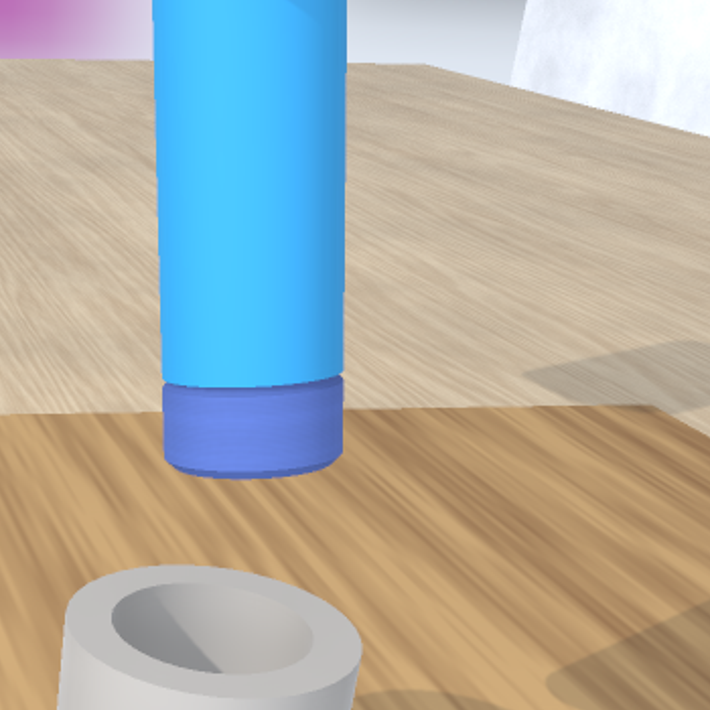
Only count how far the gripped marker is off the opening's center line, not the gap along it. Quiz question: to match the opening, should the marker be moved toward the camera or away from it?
Toward it
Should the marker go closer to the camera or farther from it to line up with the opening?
Closer
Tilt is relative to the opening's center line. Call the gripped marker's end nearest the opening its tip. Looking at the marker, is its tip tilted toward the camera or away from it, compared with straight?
toward
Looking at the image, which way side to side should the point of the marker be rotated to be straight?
Left
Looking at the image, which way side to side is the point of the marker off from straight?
Right
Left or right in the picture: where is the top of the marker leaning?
Left
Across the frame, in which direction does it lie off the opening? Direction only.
right
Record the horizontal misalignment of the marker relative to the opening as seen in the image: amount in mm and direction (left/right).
1.8 mm right
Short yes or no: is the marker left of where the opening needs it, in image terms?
No
